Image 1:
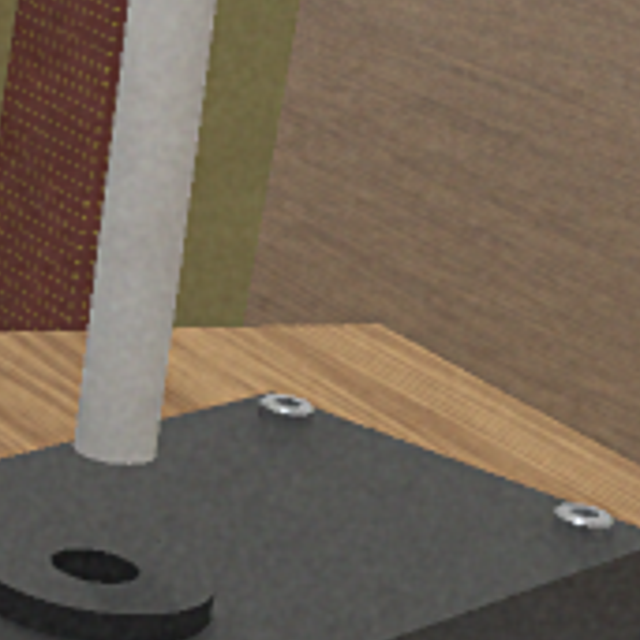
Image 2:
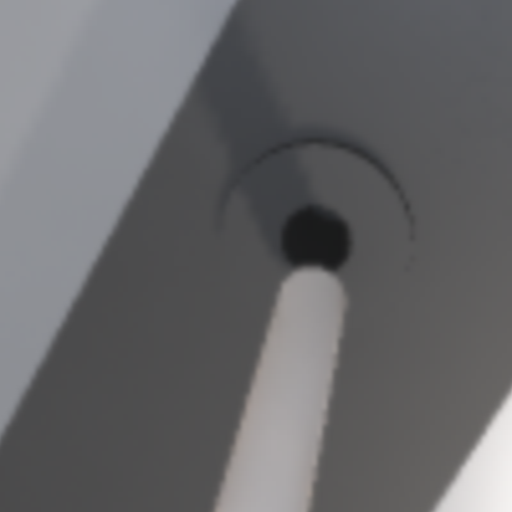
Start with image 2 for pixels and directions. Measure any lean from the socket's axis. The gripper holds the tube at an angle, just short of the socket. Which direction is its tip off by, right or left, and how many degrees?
Left, 1.8 degrees
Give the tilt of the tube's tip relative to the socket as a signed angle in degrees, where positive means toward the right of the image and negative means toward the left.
-1.8°
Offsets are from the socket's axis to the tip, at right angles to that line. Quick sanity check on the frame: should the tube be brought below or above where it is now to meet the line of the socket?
Above
